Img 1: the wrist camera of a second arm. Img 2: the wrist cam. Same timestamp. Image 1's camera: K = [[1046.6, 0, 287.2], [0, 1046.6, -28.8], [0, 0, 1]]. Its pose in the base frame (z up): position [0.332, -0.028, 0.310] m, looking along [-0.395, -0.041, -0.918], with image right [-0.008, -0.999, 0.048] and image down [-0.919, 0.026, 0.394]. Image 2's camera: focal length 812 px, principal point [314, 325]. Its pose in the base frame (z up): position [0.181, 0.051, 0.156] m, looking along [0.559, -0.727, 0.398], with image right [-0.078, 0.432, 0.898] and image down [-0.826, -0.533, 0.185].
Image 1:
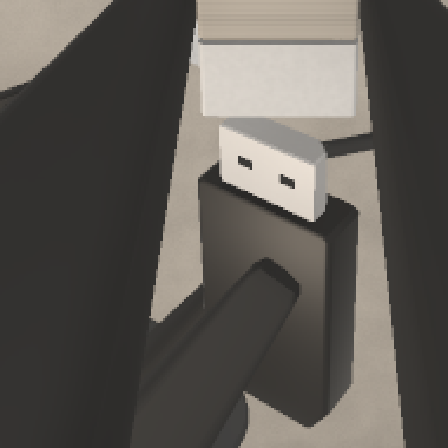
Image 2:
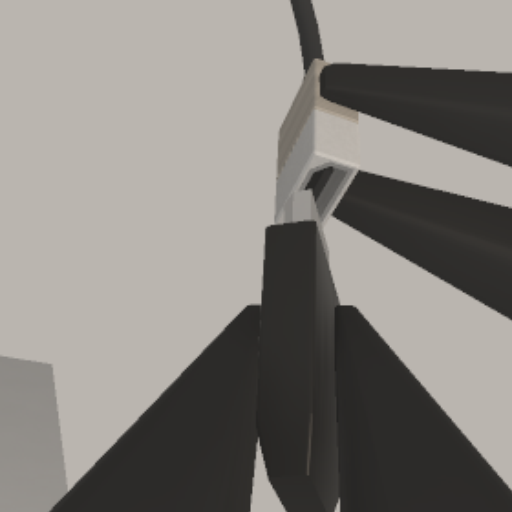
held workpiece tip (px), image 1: [276, 134]
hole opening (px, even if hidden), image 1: [279, 98]
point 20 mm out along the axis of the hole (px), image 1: [280, 228]
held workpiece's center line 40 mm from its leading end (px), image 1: [278, 364]
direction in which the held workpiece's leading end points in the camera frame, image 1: [0.00, -0.88, -0.48]
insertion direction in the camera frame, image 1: [0.00, -0.88, -0.48]
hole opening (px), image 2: [315, 197]
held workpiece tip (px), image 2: [306, 222]
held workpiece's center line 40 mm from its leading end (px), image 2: [301, 456]
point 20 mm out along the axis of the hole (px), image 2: [314, 296]
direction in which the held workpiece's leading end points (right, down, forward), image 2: [0.01, -0.80, 0.60]
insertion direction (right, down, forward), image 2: [0.01, -0.80, 0.59]
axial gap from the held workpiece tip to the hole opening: 6.5 mm
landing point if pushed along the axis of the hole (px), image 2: [306, 192]
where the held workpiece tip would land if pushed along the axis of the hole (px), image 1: [275, 89]
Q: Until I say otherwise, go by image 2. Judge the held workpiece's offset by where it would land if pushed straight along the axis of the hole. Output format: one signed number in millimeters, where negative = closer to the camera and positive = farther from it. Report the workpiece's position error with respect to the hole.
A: -1.1
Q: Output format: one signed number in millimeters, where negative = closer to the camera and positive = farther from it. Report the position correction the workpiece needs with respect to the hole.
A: 1.1
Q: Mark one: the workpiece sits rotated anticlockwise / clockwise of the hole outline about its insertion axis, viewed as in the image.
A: anticlockwise
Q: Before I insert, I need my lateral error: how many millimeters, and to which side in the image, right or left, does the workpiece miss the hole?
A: 1.4 mm, left
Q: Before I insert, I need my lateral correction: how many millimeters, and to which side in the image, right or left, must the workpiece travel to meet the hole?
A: 1.4 mm, right
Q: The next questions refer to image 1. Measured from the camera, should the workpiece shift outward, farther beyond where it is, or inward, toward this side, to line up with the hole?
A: Inward
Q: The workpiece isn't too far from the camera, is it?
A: Yes, it is.
